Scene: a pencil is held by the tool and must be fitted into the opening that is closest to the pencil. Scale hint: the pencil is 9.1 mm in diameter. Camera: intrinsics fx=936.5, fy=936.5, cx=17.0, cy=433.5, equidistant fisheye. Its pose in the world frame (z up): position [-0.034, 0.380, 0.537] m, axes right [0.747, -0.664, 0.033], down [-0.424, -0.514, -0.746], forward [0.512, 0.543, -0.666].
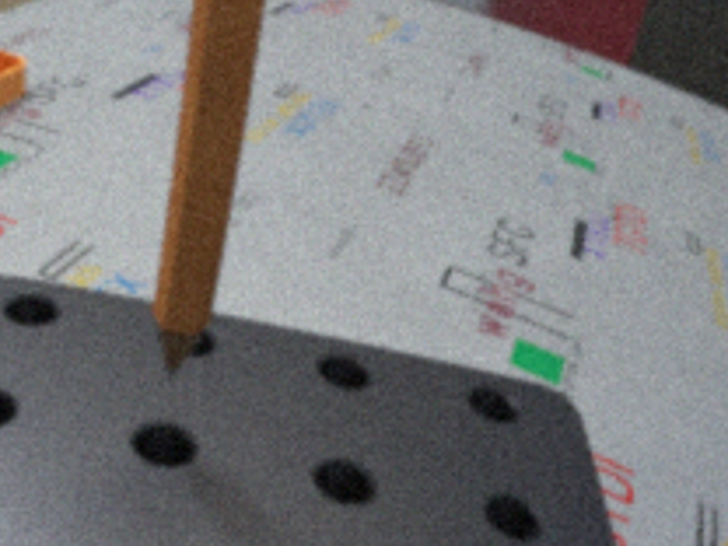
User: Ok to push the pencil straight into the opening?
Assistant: No. Shift the pencil 0.9 mm right and 3.3 mm to the near side. Then push it straight in.

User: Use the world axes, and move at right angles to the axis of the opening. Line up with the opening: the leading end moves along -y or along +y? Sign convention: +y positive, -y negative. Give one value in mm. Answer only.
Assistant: -2.6

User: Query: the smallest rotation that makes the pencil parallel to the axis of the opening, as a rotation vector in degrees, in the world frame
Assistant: [0, 0, 0]

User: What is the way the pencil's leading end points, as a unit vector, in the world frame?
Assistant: [0.00, 0.01, -1.00]
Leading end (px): (170, 380)
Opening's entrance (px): (164, 443)
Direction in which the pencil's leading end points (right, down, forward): [-0.03, 0.74, 0.67]
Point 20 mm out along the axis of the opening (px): (182, 345)
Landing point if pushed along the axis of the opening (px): (161, 430)
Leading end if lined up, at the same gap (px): (173, 394)
